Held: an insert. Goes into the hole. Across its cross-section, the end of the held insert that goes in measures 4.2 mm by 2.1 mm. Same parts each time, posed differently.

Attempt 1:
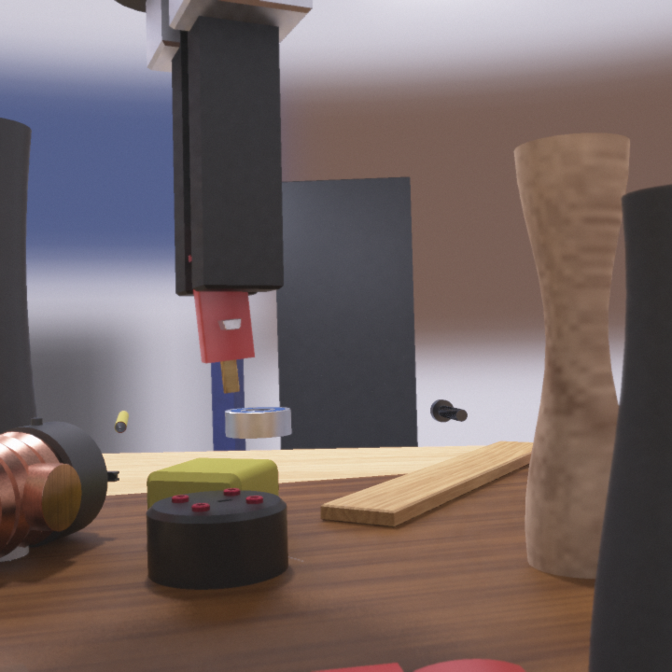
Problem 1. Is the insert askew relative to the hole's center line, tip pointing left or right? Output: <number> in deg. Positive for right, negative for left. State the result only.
5
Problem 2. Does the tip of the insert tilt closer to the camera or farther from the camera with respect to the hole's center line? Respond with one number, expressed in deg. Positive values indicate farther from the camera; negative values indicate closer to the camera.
3
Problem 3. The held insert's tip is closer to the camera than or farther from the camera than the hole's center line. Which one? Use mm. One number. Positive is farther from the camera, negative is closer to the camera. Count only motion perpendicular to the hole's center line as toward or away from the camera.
1.3
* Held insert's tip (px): (231, 392)
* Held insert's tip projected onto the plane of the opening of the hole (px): (234, 498)

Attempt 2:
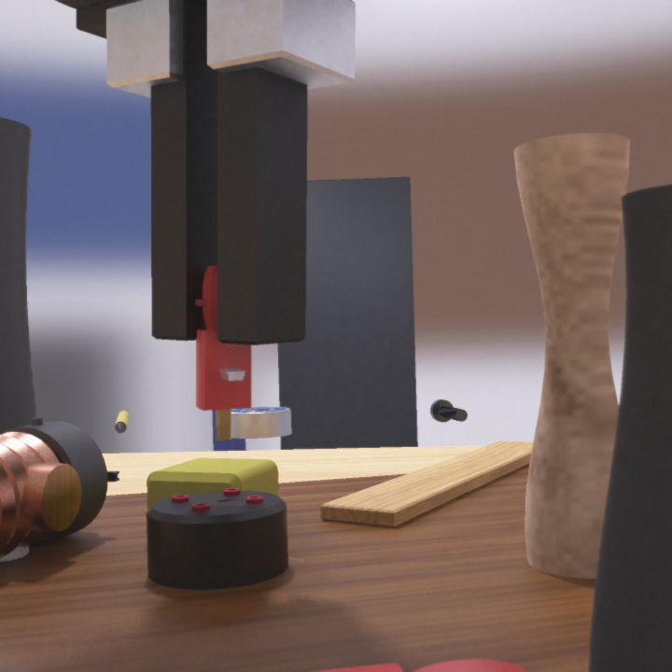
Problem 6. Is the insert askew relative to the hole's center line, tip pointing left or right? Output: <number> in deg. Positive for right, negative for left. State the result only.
-2
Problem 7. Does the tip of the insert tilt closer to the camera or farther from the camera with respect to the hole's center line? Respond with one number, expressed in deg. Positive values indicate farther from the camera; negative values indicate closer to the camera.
4
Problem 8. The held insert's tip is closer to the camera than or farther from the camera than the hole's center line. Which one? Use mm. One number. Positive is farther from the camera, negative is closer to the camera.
0.0
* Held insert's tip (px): (223, 440)
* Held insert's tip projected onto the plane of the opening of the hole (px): (225, 500)

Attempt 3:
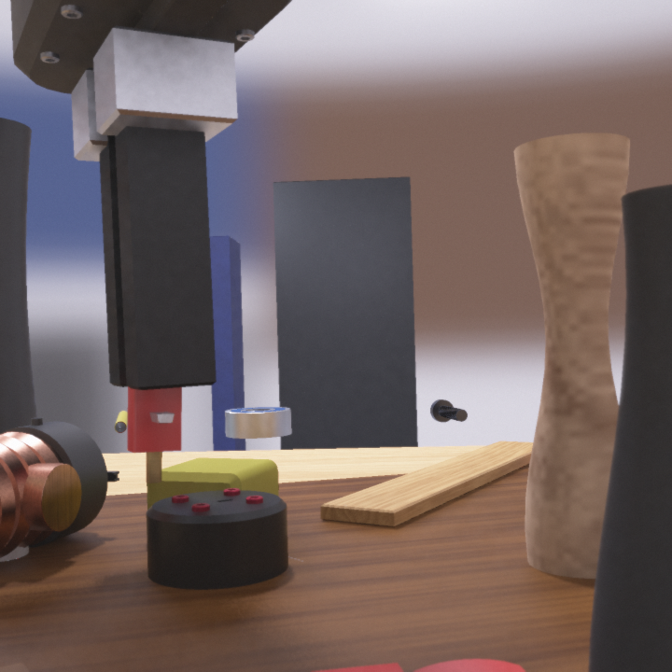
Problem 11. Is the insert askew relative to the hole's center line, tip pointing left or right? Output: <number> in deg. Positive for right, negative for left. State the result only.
-2
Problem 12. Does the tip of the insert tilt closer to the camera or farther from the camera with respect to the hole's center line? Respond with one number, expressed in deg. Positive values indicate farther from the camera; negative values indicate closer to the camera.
-1
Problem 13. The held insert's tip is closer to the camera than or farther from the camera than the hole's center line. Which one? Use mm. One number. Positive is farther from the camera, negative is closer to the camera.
9.7
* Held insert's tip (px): (153, 482)
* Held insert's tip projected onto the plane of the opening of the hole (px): (154, 497)

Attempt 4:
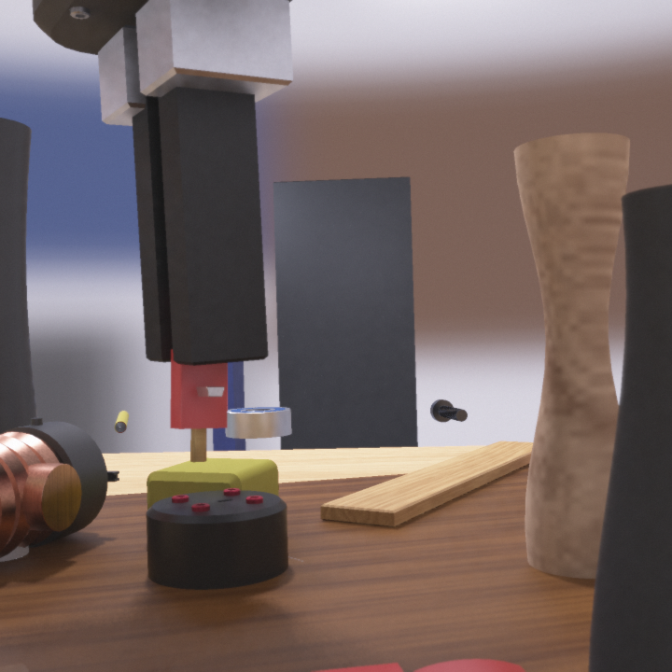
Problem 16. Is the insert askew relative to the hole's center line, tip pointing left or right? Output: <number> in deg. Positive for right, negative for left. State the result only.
-2
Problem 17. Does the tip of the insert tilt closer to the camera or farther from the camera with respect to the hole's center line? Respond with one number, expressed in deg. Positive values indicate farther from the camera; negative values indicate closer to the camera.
-3
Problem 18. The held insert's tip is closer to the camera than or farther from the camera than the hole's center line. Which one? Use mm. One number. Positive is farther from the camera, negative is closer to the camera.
-2.7
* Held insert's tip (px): (198, 461)
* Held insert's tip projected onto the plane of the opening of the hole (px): (199, 503)

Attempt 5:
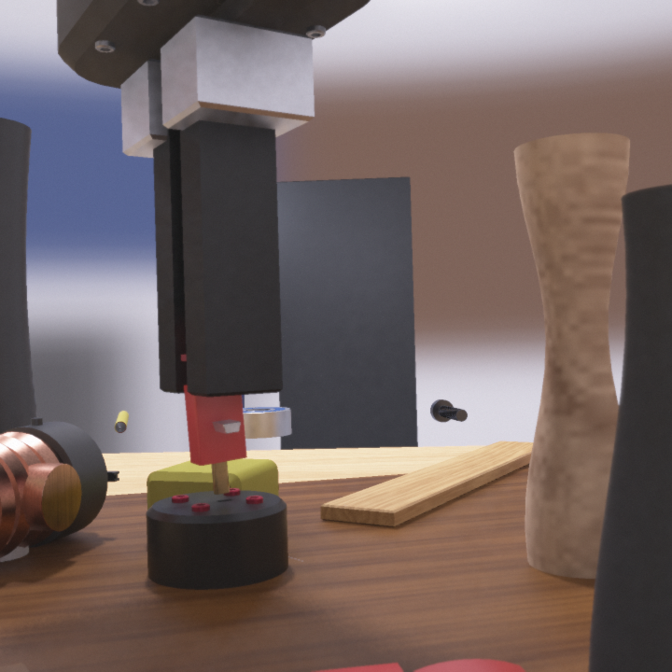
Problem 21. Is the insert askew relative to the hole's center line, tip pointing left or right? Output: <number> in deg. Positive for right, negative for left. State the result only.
3
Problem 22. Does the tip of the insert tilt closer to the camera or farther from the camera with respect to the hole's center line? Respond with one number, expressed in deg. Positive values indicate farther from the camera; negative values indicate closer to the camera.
2
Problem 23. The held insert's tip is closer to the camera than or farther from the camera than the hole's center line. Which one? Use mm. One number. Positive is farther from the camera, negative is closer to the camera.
-1.7
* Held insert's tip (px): (221, 493)
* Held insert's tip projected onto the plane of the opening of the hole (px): (222, 501)

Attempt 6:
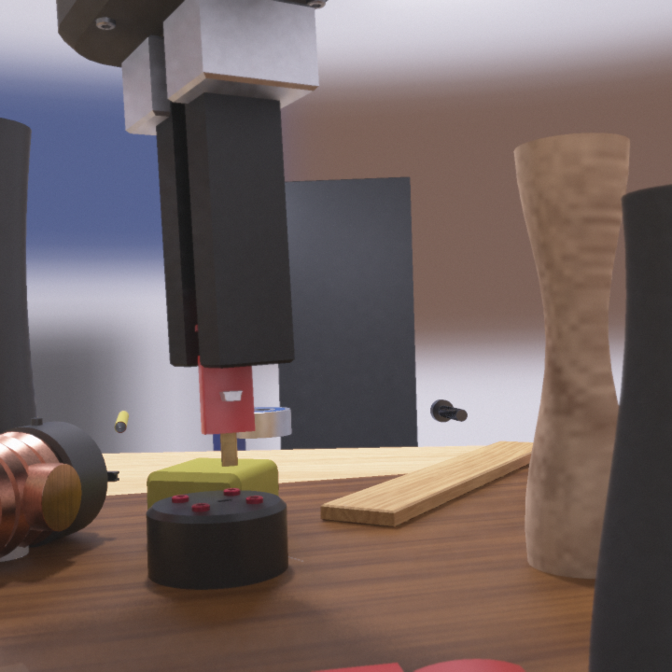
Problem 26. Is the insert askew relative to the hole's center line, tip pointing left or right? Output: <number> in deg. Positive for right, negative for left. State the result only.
1
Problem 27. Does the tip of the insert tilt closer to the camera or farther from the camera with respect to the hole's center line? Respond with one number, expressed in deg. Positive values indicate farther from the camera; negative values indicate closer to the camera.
-4
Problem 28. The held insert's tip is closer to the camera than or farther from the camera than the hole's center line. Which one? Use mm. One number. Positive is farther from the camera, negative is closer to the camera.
-3.1
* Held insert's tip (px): (229, 466)
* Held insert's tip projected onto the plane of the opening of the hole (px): (230, 502)

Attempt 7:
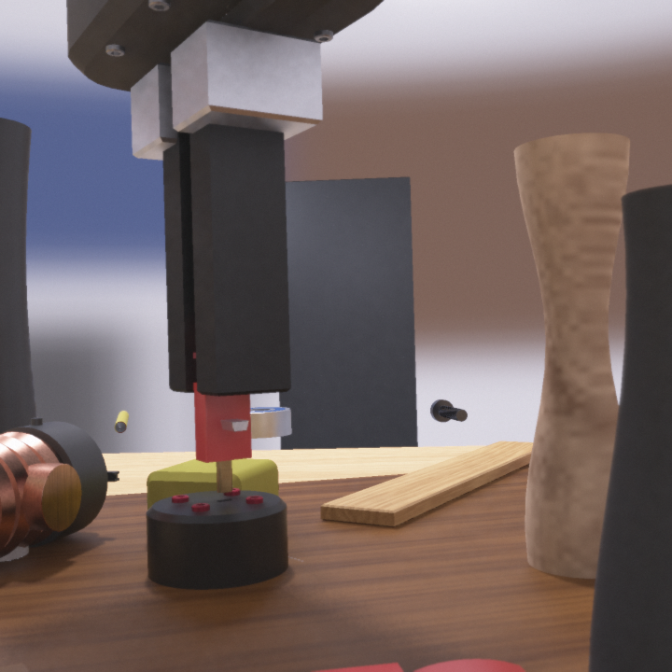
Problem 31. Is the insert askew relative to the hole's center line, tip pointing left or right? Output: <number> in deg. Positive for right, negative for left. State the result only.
0
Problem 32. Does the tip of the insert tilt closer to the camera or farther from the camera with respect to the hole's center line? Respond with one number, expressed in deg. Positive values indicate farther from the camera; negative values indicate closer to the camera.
0
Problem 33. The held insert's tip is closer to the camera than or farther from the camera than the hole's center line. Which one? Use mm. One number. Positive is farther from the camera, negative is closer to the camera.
0.0
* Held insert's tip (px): (224, 491)
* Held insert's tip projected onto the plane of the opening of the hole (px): (225, 500)

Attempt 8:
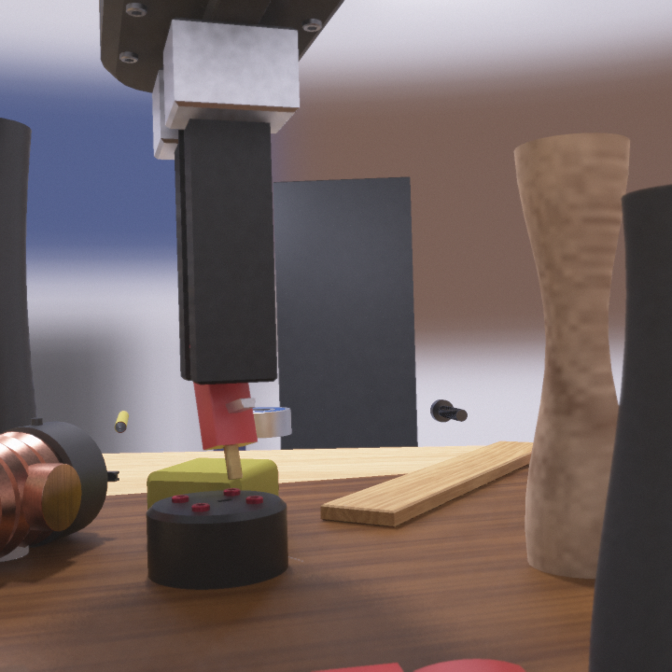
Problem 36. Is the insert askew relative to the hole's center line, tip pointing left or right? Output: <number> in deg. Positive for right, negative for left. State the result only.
7
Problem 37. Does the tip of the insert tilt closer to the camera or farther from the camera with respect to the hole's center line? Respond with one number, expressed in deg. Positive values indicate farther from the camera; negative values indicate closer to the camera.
-13
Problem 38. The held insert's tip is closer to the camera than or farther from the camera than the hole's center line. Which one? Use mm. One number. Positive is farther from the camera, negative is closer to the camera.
-0.6
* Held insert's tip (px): (235, 478)
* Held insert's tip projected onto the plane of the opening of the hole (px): (236, 500)
